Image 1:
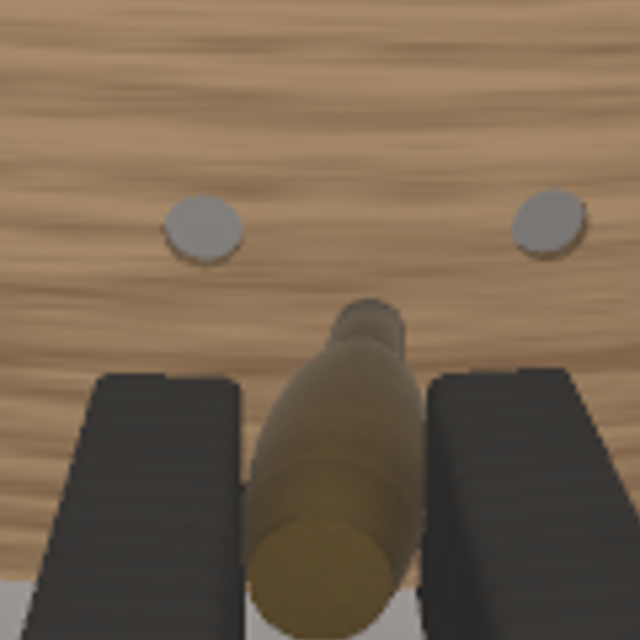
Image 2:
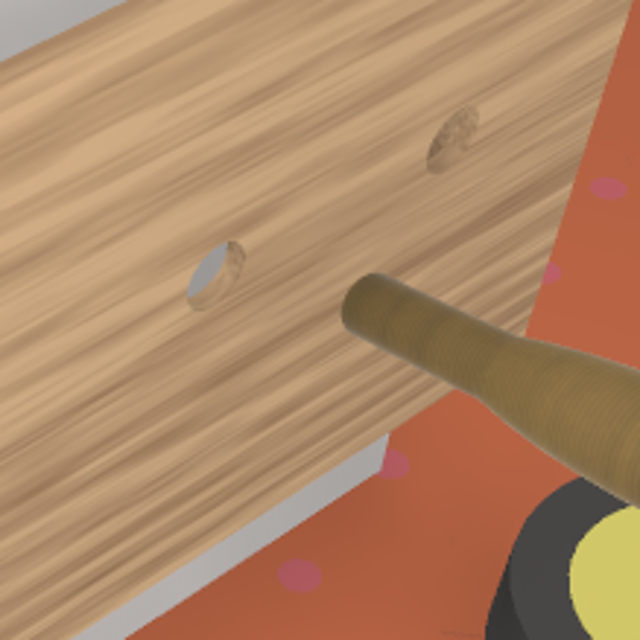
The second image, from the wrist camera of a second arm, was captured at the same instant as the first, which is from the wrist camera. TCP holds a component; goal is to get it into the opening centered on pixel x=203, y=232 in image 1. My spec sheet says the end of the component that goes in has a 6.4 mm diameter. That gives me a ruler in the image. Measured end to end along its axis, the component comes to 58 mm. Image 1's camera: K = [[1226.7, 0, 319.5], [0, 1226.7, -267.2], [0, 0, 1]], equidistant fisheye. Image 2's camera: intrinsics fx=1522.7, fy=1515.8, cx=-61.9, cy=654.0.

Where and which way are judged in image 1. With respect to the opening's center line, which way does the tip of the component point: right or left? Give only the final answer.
right

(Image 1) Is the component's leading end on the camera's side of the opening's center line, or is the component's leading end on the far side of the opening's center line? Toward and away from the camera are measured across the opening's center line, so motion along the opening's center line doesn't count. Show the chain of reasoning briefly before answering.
Image 1: tip at (369, 332), opening at (203, 232)
Image 2: tip at (365, 303), opening at (216, 276)
Let g be the gap along the axis, d the offset away from image 1's camera, and s the offset to the right in image 1
s ≈ 14.6 mm
In image 1 it looks 6.9 mm out along the axis: 0.37 g + 0.91 d - 0.16 s = 6.9
In image 2 it looks 13.5 mm out along the axis: 0.85 g + 0.4 d + 0.34 s = 13.5
Solving: g = 6.5 mm, d = 7.5 mm
So: far side

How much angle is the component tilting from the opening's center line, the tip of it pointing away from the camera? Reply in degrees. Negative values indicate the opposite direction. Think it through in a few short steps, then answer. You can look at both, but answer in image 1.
If it were straight, the component would be seen about 27° from end-on
It's seen about 11° from end-on
Its rear end leans 27 - 11 = 16° towards the camera, so its tip points away from the camera
So: 16

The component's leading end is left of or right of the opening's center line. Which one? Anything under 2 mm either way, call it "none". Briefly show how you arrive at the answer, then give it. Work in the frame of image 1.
Tip at (369, 332), opening at (203, 232)
Gap along the axis ≈ 6.4 mm
Pushed straight in, it lands at (364, 303)
Its miss has a component of 159.8 px right
Scale that way ≈ 10.91 px/mm
Offset = 159.8 / 10.91 = 14.6 mm
So: right
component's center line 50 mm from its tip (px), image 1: (331, 521)
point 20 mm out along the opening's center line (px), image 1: (188, 326)
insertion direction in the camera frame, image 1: [-0.03, 0.03, 1.00]
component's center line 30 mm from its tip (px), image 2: (603, 420)
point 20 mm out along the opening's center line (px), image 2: (373, 389)
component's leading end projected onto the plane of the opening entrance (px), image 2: (318, 271)

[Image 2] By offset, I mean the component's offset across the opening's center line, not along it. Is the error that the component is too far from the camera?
Yes
